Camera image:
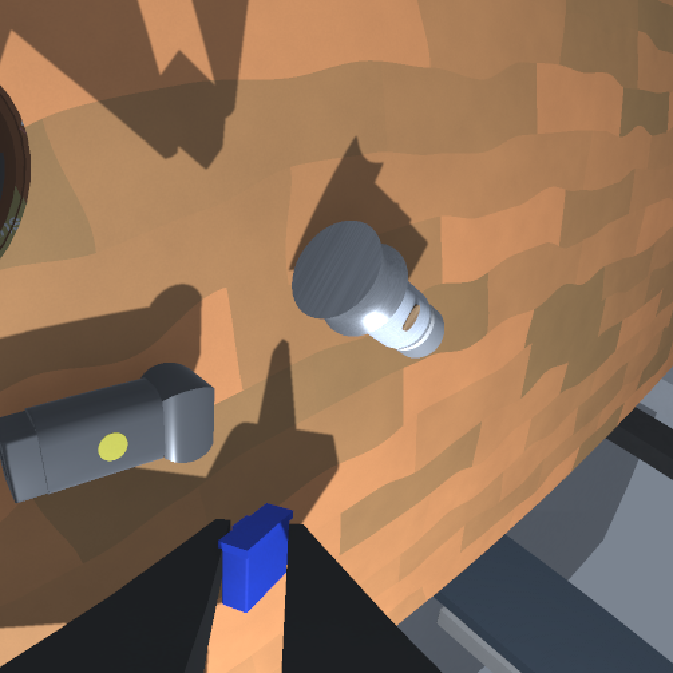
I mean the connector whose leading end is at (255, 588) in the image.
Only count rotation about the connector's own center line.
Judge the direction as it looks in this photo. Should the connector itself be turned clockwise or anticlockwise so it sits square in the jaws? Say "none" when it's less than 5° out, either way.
anticlockwise
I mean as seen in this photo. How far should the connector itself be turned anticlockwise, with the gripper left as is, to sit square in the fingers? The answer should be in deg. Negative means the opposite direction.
25
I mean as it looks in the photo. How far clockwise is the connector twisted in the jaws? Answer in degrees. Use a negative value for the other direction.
25
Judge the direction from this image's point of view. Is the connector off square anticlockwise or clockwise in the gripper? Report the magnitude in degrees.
25° clockwise
